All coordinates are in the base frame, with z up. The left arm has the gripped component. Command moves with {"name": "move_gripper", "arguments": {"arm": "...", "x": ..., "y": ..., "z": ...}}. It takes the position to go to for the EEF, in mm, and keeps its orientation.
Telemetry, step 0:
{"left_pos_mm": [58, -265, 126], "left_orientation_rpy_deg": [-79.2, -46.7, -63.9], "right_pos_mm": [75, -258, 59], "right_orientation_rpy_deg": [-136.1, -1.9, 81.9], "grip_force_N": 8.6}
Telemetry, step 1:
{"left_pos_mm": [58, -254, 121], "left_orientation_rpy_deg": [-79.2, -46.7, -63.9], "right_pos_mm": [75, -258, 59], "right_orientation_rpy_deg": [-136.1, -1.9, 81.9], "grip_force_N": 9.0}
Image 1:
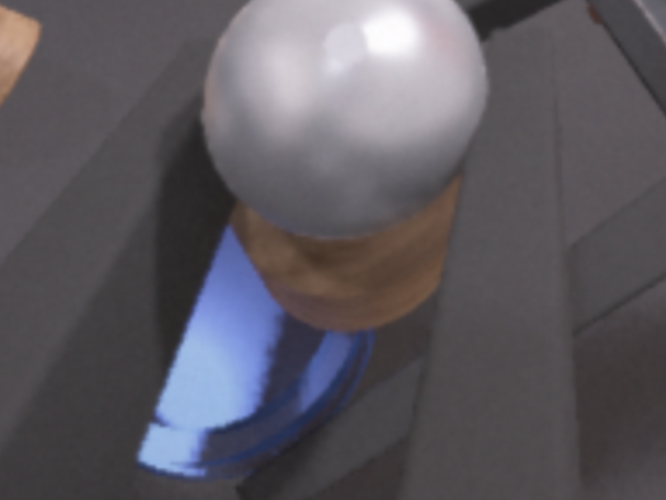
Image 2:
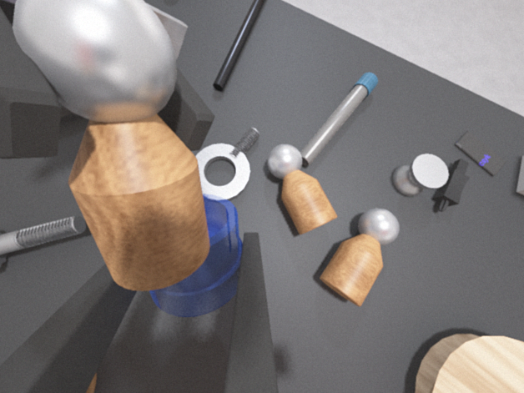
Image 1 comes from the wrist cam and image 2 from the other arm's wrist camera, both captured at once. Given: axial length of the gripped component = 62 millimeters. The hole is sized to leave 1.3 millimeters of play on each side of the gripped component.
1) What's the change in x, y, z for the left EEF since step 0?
[0, 11, -5]

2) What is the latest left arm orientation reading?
[-79.2, -46.7, -63.9]
